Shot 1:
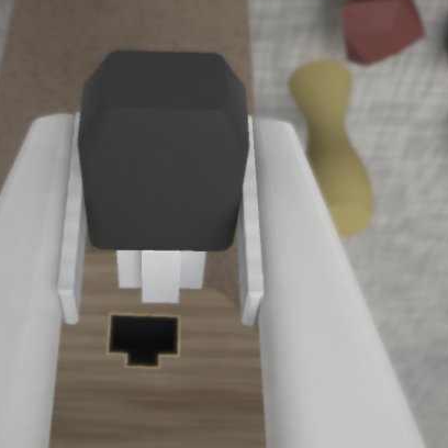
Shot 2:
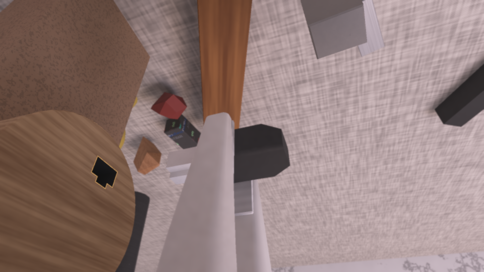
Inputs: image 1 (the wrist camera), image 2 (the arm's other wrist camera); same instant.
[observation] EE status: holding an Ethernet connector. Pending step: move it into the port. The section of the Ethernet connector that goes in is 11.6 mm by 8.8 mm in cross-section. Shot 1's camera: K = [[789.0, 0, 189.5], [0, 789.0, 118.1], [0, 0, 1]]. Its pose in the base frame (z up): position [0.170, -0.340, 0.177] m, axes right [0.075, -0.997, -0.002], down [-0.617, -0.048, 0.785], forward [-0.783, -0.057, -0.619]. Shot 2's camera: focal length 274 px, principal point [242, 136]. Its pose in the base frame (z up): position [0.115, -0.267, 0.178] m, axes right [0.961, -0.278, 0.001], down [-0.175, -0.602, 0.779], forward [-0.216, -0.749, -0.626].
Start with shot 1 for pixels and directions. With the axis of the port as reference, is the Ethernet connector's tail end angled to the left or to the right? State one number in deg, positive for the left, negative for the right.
2
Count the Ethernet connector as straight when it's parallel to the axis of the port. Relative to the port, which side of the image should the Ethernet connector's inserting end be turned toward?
Left
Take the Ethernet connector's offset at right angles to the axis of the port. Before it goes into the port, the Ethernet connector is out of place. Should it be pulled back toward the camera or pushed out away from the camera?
Pushed out
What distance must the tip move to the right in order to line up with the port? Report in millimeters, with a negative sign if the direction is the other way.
-2
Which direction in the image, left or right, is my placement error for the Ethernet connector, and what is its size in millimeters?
Right, 2 mm
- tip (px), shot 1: [160, 267]
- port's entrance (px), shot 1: [144, 334]
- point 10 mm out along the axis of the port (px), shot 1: [145, 310]
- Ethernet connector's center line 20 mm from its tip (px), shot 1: [162, 192]
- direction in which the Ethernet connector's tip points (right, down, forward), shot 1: [-0.04, 0.62, 0.79]
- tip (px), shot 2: [174, 168]
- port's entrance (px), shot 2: [105, 172]
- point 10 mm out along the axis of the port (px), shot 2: [127, 168]
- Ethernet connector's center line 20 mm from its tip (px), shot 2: [225, 158]
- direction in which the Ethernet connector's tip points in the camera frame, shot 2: [-0.95, 0.19, 0.24]
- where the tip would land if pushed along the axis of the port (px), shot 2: [105, 179]
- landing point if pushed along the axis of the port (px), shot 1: [153, 348]
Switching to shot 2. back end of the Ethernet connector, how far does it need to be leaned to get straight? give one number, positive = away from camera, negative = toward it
+2°
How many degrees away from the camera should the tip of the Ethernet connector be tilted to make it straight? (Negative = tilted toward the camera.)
-2°
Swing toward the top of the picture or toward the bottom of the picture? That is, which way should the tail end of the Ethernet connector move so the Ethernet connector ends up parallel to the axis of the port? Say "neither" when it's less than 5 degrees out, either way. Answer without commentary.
neither
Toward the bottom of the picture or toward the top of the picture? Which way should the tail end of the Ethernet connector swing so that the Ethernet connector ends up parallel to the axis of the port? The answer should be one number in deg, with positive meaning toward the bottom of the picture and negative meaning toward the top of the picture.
1
